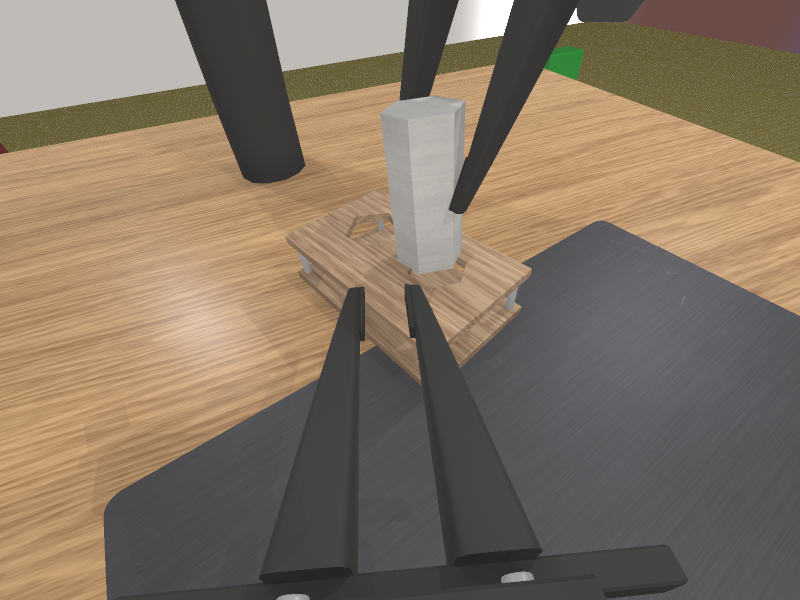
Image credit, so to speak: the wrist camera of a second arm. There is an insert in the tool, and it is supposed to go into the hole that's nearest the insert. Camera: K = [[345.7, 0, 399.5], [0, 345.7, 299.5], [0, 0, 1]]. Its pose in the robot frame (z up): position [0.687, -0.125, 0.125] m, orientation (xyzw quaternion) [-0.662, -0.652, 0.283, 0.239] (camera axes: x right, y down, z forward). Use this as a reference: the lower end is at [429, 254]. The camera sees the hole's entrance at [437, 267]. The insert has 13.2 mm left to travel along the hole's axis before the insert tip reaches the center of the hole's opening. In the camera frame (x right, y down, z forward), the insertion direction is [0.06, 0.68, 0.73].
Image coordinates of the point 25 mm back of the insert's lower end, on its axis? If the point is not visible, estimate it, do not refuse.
[427, 213]

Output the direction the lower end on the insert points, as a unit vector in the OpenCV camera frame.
[0.09, 0.74, 0.67]

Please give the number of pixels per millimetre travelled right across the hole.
1.7

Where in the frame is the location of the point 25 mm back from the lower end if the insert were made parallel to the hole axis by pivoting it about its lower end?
[429, 215]

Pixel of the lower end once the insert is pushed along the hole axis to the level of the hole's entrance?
[429, 272]

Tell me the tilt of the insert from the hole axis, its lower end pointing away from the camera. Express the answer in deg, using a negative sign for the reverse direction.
-4

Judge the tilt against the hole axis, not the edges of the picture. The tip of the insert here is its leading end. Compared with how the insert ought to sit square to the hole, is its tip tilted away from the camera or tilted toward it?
Toward it

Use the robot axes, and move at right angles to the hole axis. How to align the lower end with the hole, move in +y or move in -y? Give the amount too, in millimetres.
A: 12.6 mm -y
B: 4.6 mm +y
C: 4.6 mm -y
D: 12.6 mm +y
B

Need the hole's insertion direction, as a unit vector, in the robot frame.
[0.00, 0.00, -1.00]

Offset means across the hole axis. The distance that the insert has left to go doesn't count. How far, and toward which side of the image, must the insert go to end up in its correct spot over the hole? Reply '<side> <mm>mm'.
right 4.4mm

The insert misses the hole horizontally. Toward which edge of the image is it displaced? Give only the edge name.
left

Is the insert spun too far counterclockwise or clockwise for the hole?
Clockwise

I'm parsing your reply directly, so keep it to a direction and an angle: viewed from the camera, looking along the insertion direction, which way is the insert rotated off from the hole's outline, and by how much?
clockwise 4°

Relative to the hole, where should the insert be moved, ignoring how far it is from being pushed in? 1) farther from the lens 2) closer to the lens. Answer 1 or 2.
1

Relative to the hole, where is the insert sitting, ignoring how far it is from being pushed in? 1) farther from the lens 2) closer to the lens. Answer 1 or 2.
2

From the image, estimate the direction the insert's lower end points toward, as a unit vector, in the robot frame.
[0.08, 0.03, -1.00]

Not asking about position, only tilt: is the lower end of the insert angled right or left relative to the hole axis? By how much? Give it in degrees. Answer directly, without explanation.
2 deg right

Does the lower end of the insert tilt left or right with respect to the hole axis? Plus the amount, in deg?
2 deg right
